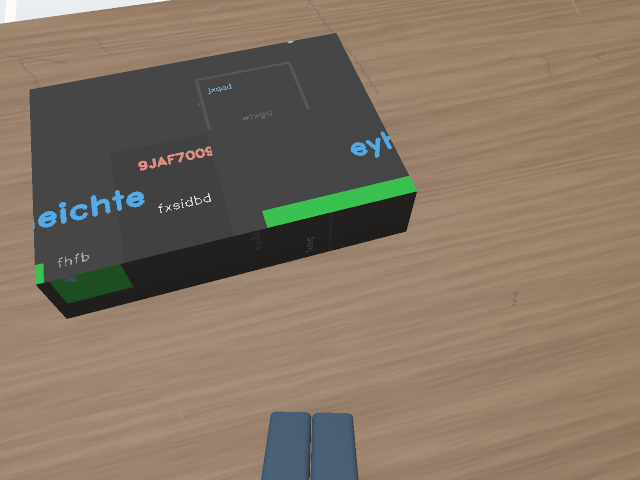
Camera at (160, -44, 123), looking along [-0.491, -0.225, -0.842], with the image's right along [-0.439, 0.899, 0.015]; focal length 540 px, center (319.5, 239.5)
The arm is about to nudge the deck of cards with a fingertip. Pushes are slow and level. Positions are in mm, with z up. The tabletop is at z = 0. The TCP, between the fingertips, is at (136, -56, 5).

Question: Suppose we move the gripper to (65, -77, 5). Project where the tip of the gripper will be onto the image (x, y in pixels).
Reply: (356, 168)

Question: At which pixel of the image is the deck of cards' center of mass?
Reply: (216, 160)

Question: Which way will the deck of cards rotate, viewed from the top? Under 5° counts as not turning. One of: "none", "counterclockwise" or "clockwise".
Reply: counterclockwise

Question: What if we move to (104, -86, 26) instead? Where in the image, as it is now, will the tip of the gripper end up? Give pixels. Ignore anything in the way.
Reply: (252, 209)
